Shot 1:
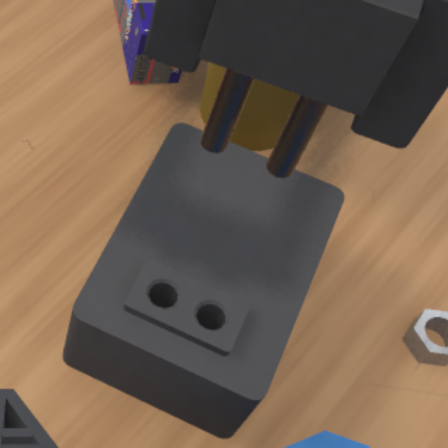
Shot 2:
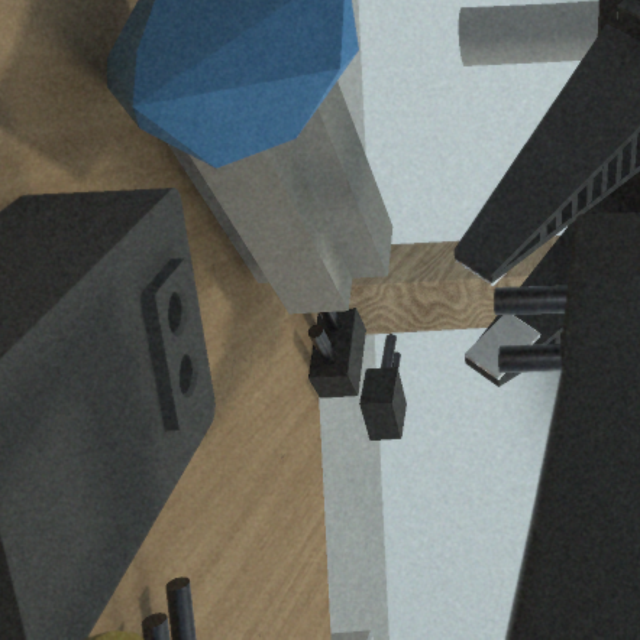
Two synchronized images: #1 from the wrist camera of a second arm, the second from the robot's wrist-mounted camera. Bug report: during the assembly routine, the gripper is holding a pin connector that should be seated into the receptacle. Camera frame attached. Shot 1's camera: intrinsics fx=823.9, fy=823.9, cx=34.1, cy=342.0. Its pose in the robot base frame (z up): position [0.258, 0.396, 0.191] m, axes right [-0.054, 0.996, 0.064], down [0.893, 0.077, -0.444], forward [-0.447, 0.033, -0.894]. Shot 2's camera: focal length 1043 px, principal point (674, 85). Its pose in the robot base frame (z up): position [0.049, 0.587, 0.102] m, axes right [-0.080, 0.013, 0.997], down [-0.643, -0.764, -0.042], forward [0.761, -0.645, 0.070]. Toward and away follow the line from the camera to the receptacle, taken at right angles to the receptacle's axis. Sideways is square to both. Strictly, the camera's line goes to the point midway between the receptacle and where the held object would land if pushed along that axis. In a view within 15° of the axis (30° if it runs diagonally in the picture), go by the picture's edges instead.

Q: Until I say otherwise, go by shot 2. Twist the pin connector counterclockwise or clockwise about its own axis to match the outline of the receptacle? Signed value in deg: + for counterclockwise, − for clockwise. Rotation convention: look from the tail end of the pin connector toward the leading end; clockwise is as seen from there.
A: -3
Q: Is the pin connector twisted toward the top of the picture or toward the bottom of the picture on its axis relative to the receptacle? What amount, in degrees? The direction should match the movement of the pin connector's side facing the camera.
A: 3° down
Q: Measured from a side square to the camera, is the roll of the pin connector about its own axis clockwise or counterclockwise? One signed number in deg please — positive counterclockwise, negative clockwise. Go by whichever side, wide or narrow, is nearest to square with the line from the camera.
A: 33
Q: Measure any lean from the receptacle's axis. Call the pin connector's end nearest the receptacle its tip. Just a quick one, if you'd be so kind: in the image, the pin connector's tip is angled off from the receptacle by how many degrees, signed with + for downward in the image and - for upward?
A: -2°
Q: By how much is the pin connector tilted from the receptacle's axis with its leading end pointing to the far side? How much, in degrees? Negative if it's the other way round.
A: 2
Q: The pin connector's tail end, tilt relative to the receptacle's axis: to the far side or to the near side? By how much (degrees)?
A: 2° to the near side
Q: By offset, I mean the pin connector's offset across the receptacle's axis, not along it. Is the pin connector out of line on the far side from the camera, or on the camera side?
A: On the far side from the camera, 2 mm.
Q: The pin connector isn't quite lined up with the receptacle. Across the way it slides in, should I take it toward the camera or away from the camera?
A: toward
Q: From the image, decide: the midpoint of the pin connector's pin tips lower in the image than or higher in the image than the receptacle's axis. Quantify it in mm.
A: 1 mm lower
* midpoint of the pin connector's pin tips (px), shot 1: (246, 155)
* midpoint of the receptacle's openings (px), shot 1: (187, 304)
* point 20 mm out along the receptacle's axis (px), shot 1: (209, 258)
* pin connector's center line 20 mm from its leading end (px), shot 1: (286, 64)
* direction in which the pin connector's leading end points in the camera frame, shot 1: [-0.08, 0.48, 0.87]
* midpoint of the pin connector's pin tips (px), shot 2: (497, 330)
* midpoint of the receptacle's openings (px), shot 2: (183, 342)
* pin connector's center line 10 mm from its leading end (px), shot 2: (554, 329)
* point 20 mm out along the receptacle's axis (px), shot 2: (302, 336)
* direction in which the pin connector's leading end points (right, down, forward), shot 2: [-1.00, 0.02, -0.03]
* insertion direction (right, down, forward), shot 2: [-1.00, 0.04, -0.07]
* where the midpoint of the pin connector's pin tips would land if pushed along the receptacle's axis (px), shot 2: (188, 348)
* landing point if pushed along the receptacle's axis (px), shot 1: (178, 305)
